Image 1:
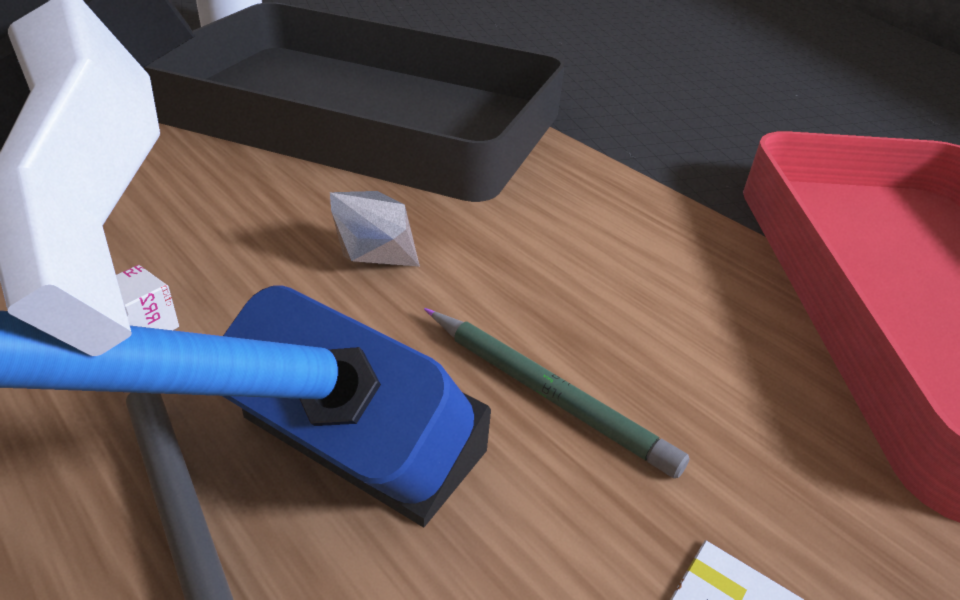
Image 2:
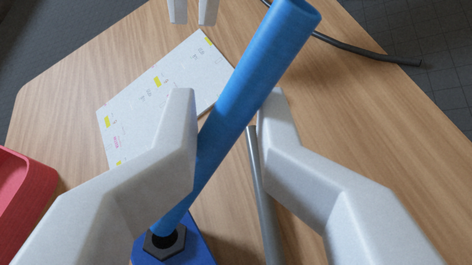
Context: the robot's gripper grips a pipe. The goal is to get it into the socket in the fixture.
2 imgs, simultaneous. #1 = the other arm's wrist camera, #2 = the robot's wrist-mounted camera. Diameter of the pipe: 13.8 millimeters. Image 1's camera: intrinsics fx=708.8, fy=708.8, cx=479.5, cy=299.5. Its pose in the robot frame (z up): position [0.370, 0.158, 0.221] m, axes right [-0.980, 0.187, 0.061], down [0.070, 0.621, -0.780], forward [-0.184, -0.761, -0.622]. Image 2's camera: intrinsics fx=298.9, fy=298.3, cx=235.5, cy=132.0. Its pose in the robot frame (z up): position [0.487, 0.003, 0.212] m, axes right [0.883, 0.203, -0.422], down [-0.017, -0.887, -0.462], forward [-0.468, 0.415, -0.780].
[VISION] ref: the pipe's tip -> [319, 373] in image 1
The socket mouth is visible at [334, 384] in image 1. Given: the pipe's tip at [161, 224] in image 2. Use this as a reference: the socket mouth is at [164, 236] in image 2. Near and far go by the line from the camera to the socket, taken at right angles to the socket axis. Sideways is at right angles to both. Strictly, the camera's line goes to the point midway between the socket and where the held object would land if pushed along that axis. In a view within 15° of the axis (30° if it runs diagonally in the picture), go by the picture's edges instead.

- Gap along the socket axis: 12 mm
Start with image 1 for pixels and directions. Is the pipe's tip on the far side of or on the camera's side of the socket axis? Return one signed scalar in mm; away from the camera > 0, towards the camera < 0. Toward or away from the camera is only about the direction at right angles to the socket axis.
-1
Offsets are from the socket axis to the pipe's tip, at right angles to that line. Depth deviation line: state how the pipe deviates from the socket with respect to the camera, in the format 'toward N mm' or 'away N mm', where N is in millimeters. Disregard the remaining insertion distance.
toward 1 mm
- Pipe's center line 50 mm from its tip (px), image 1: [142, 359]
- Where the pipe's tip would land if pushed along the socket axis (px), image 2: [165, 234]
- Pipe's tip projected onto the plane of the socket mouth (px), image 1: [335, 386]
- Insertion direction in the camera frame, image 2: [-0.01, 0.73, 0.68]
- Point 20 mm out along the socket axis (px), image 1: [304, 359]
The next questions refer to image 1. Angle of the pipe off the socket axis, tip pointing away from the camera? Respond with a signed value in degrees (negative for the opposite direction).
-10
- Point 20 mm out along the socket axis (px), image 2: [158, 217]
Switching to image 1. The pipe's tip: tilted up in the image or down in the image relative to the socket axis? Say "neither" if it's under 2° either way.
Up
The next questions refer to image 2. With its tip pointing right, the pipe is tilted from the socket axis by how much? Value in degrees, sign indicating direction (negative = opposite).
-24
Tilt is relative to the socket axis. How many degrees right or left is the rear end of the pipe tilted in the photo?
24° right.
